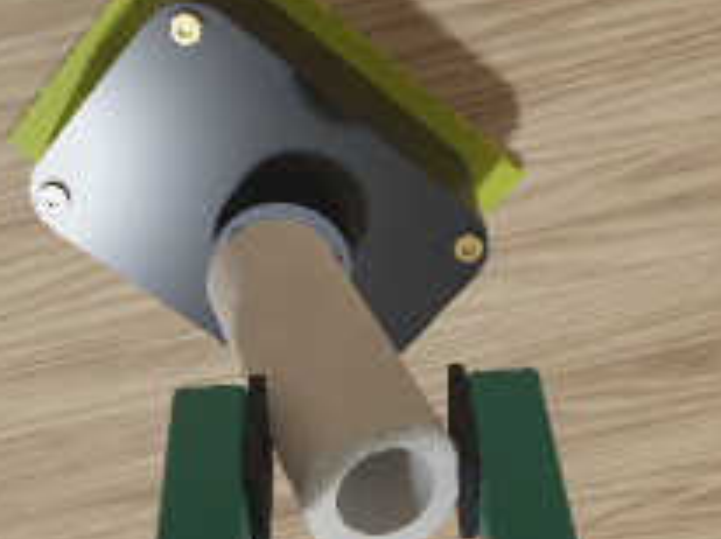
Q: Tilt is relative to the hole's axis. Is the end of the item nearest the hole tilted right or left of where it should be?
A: left
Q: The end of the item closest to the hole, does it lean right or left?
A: It leans left.
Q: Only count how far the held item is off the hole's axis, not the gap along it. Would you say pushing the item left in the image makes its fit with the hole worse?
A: Yes
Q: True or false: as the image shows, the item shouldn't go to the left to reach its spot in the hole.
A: True
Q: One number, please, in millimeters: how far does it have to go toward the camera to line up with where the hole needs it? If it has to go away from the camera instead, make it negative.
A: -13.3 mm
